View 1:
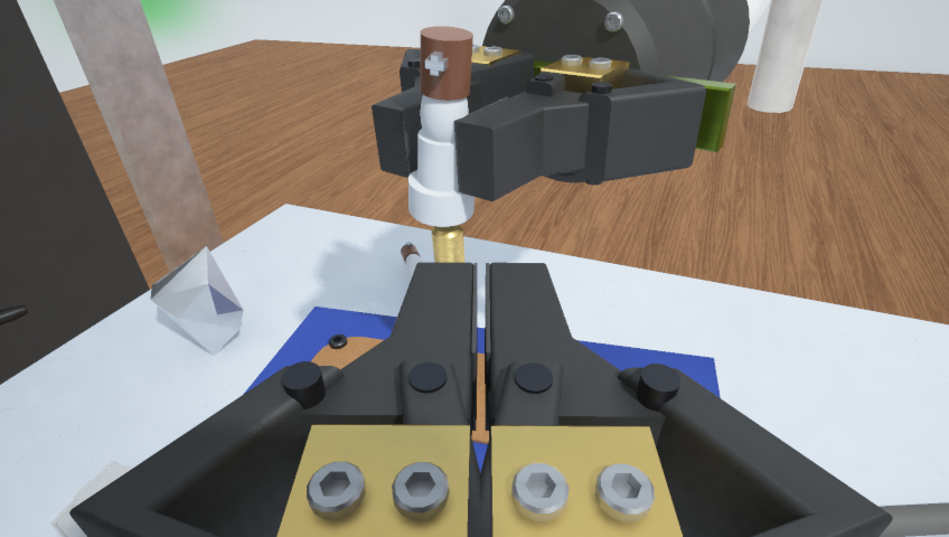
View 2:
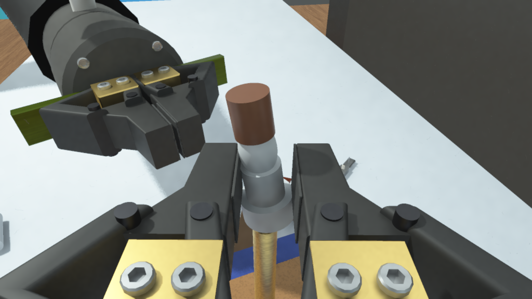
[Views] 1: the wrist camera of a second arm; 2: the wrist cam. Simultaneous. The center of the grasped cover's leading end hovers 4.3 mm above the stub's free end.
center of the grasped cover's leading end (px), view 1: [441, 209]
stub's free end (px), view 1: [446, 226]
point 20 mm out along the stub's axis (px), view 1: [440, 150]
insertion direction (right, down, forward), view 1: [0.04, 0.83, 0.55]
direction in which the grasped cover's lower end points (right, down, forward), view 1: [-0.07, 0.78, 0.62]
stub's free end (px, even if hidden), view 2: [265, 222]
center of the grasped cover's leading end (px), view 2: [269, 212]
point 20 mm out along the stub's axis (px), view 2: [265, 175]
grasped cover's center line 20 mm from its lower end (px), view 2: [260, 163]
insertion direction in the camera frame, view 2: [0.00, 0.81, 0.59]
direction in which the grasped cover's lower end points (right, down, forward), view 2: [0.13, 0.80, 0.58]
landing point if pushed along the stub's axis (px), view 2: [269, 222]
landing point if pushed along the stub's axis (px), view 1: [442, 224]
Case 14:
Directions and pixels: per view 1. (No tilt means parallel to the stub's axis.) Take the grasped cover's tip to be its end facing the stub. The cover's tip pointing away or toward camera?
away
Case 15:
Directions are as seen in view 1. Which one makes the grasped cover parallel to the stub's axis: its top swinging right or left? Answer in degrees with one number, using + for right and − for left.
-5.7
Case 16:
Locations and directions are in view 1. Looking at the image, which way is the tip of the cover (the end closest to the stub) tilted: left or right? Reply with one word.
left
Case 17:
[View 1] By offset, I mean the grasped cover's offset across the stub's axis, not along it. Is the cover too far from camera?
Yes
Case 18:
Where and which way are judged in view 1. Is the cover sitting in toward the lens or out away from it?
out
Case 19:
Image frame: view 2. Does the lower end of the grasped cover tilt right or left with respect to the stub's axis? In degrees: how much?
7.8° right
